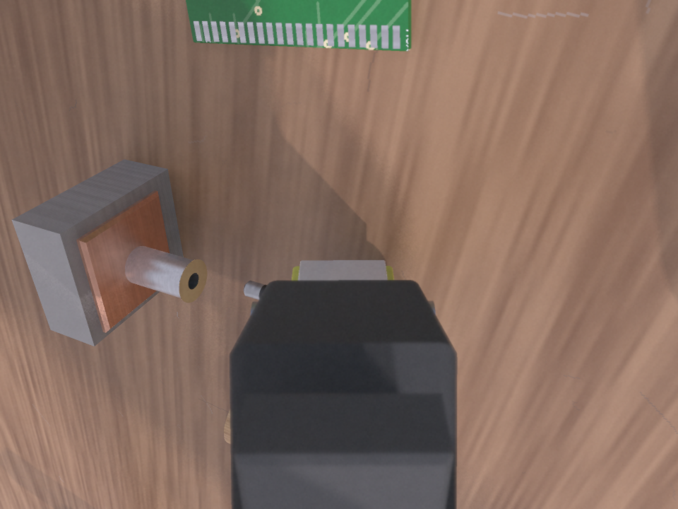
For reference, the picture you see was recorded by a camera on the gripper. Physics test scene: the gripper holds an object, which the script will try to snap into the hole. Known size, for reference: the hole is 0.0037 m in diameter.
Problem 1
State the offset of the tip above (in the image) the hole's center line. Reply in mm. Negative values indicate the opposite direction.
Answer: +1.9
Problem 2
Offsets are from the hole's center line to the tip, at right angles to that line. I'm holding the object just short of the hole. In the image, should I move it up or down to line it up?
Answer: down
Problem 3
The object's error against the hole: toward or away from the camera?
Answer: Away
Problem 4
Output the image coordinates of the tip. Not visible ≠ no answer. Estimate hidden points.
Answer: (246, 287)
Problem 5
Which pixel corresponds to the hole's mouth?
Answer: (193, 281)
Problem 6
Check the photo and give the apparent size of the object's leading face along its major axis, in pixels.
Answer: 11
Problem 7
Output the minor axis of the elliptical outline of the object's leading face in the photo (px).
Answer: 5
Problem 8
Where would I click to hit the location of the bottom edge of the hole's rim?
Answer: (190, 289)
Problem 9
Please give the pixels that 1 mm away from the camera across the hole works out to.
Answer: 2.6
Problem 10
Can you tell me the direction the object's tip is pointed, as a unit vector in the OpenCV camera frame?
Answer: [-0.91, -0.23, 0.35]
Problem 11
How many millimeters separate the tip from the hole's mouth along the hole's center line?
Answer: 10.8 mm
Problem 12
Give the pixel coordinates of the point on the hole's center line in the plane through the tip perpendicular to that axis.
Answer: (235, 293)
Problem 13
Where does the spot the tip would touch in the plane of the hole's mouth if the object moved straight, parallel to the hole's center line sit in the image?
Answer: (205, 275)
